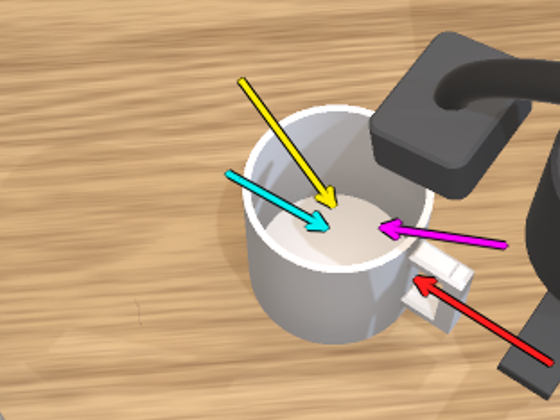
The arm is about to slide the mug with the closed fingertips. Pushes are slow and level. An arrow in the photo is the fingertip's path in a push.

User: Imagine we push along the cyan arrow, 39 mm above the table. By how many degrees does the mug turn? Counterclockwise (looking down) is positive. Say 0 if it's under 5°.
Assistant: 0
